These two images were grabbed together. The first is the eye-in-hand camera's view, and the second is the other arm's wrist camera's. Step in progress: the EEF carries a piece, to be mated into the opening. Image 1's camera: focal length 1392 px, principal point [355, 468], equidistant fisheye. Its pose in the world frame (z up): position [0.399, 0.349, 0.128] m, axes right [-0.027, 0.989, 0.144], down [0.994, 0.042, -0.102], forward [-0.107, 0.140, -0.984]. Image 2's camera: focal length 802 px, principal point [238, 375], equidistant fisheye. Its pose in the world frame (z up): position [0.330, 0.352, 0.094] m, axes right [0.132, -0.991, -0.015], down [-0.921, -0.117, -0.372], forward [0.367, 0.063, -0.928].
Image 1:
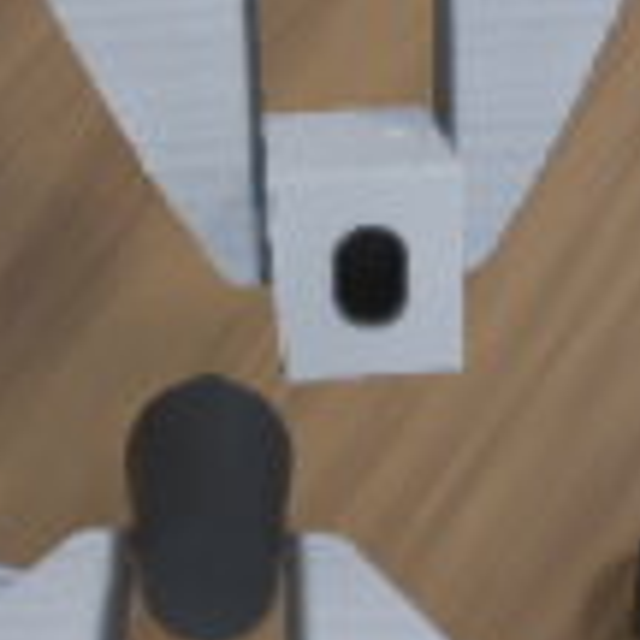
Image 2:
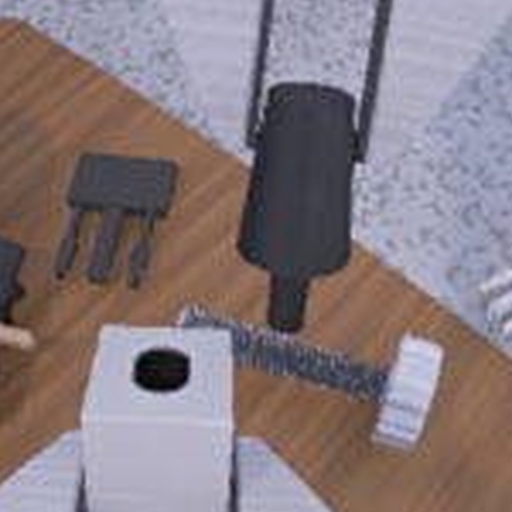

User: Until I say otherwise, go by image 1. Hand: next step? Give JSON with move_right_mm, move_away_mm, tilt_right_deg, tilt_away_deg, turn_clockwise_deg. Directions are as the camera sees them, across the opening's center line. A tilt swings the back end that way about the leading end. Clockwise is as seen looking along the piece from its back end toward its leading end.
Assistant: {"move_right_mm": 17.4, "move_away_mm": -11.1, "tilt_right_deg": 0, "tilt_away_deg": 3, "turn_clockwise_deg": -4}
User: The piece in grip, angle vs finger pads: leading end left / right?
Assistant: left
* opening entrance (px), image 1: [370, 277]
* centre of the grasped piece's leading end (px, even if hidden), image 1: [208, 412]
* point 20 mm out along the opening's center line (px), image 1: [398, 364]
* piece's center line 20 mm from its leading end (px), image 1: [208, 507]
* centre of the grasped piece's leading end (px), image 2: [285, 318]
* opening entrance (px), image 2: [161, 369]
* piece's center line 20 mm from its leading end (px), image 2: [301, 187]
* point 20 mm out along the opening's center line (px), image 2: [164, 223]
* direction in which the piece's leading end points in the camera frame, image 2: [-0.07, 0.80, 0.59]
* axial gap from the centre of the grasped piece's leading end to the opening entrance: 1.0 mm
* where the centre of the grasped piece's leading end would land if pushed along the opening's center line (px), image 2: [284, 324]
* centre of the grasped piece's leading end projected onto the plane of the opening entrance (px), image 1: [208, 408]
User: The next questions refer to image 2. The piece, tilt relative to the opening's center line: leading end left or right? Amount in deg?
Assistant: 1° left
